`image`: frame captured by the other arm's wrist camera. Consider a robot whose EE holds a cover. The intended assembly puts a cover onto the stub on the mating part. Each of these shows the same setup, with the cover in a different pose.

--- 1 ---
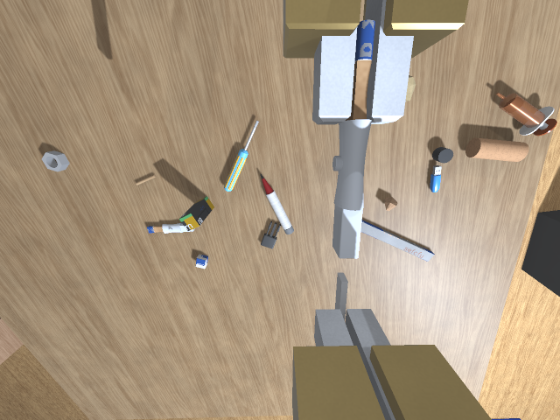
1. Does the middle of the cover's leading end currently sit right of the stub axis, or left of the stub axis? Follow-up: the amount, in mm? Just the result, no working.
0.0 mm

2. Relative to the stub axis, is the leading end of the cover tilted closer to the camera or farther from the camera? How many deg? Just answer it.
0°

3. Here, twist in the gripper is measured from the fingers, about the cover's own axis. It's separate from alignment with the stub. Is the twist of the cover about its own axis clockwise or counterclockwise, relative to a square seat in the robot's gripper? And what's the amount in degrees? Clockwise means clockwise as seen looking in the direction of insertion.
0°

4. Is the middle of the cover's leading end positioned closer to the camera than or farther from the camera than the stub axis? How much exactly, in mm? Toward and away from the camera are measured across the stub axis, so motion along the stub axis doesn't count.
0.0 mm
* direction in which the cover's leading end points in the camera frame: [0.00, 0.96, 0.27]

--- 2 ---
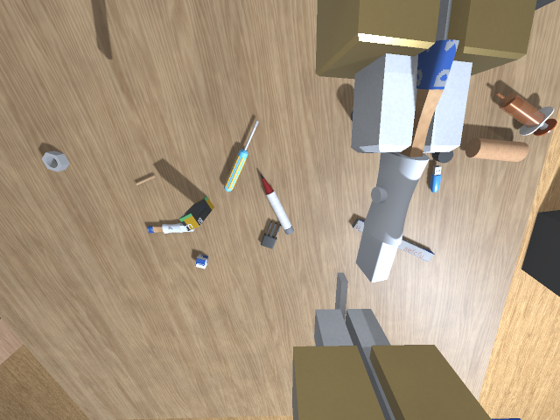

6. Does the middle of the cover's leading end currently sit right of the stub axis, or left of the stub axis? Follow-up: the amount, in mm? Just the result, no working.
right, 10.9 mm

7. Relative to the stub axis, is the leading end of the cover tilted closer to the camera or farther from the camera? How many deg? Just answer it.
farther, 13°

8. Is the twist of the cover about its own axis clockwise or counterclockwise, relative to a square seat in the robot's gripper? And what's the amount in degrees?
counterclockwise, 2°
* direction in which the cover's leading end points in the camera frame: [-0.01, 0.87, 0.50]

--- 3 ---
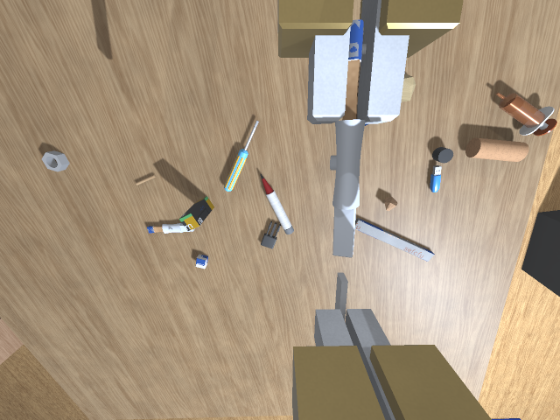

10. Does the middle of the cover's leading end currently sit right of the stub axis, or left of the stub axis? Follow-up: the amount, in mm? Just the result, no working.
left, 0.4 mm

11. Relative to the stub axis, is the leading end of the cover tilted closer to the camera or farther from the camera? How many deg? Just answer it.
farther, 2°

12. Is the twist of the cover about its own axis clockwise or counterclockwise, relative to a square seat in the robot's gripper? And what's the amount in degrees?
clockwise, 20°

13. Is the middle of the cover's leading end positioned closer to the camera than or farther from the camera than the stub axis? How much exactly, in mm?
farther, 1.2 mm
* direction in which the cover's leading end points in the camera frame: [0.03, 0.96, 0.29]

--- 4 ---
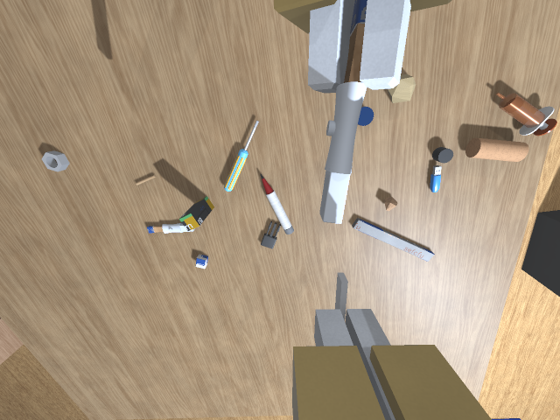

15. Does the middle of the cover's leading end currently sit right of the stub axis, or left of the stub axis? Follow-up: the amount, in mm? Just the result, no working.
left, 6.8 mm

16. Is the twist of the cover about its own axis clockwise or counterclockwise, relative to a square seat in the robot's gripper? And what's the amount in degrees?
counterclockwise, 29°

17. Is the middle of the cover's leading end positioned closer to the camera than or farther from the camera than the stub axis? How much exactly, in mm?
farther, 5.1 mm
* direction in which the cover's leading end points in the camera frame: [-0.09, 0.95, 0.28]

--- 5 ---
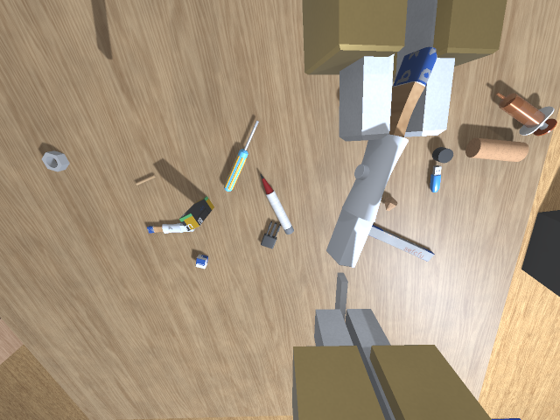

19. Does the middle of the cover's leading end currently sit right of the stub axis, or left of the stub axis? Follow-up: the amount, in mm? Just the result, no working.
left, 1.7 mm

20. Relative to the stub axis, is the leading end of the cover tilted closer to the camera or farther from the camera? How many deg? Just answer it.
closer, 6°

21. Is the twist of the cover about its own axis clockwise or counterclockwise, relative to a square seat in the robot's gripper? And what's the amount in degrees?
clockwise, 1°

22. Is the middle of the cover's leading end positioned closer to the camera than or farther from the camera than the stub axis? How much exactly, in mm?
closer, 0.5 mm
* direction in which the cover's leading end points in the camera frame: [-0.29, 0.93, 0.23]

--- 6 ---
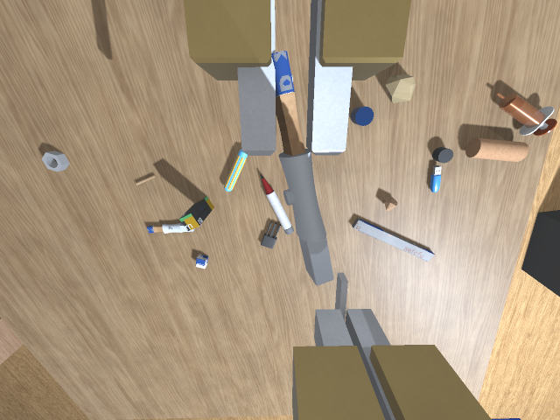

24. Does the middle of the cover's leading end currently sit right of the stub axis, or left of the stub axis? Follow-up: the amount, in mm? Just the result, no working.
left, 9.4 mm

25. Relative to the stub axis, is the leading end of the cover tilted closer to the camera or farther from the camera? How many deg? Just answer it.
farther, 9°

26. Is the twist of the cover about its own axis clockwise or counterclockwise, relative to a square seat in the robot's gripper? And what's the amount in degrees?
counterclockwise, 13°

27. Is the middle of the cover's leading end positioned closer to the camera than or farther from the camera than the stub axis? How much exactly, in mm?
closer, 5.1 mm
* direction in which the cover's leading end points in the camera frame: [0.23, 0.91, 0.35]
